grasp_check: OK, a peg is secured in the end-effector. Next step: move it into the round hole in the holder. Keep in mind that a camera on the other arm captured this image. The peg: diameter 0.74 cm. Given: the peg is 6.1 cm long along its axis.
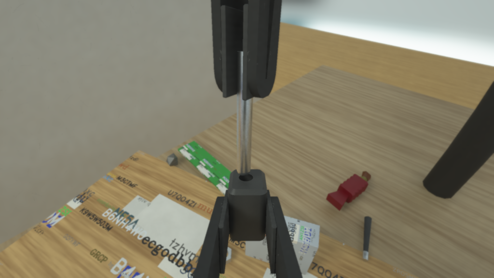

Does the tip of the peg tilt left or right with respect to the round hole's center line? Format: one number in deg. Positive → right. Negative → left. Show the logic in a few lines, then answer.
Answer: Tip at [243, 174]
30 mm back along its center line: [244, 120]
If it were straight, that would be at [243, 120]
The difference has a component of 1.4 px right
At about 2.09 px/mm, that's 1.4 / 2.09 = 0.7 mm
Its rear end leans asin(0.7 / 30) = 1° that way, so its tip points left
=> -1
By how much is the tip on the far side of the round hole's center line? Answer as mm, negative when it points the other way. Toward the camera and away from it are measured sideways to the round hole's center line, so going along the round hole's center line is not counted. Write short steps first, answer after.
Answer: Tip at [243, 174], round hole at [245, 177]
Gap along the axis ≈ 2.1 mm
Pushed straight in, it lands at [243, 178]
Its miss has a component of 0.8 px toward the camera
Scale that way ≈ 1.0 px/mm
Offset = 0.8 / 1.0 = 0.8 mm
=> -0.8
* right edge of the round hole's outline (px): [253, 177]
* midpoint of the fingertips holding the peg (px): [246, 94]
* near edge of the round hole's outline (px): [246, 181]
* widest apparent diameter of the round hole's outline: 14 px
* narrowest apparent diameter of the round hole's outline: 8 px
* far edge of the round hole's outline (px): [245, 173]
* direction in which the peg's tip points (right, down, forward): [-0.02, 0.92, 0.39]
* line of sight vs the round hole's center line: 58°
